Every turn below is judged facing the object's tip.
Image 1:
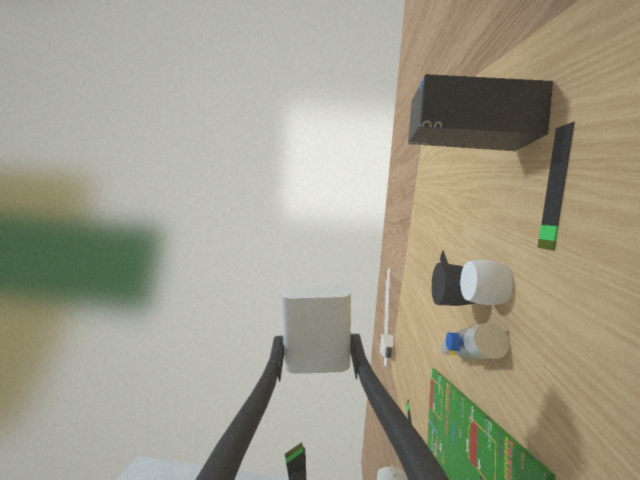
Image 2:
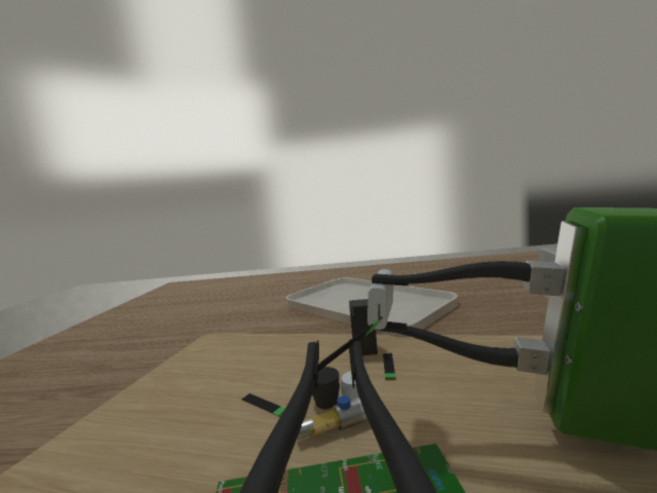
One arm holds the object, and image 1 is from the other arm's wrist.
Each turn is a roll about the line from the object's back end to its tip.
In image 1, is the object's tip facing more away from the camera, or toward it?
Toward

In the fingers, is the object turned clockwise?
No
